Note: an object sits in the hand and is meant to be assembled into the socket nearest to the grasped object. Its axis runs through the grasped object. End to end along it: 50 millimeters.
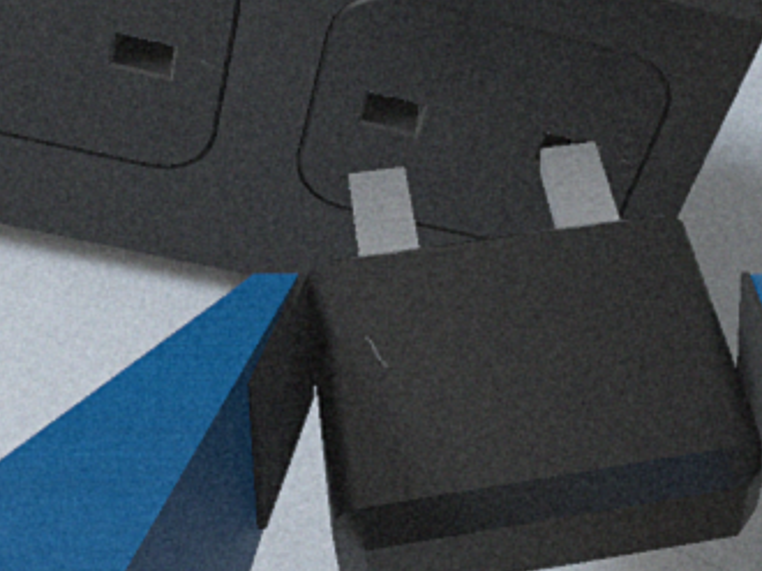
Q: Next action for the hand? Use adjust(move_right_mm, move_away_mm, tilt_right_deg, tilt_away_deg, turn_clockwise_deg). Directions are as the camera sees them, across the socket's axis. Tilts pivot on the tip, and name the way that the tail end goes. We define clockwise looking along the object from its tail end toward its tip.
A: adjust(0.7, 3.9, -11, -4, 17)

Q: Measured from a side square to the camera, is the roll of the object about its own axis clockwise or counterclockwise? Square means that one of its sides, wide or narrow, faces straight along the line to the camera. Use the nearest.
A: Clockwise

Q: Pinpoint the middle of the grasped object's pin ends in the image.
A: (472, 167)

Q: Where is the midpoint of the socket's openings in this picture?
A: (480, 134)

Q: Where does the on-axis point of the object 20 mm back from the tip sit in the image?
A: (503, 298)

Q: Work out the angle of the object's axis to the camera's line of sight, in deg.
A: 45

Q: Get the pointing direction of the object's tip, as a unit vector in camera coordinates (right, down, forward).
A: [-0.19, -0.71, 0.68]

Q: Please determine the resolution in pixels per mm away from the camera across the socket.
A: 6.4

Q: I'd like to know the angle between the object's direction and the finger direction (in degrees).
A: 31

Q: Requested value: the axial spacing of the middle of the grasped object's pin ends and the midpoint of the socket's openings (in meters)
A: 0.011

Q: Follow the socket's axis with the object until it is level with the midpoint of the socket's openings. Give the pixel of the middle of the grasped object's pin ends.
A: (476, 109)

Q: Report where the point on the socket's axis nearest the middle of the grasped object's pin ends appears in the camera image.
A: (477, 193)

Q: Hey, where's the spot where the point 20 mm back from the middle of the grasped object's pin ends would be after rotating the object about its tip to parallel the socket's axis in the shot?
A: (465, 290)
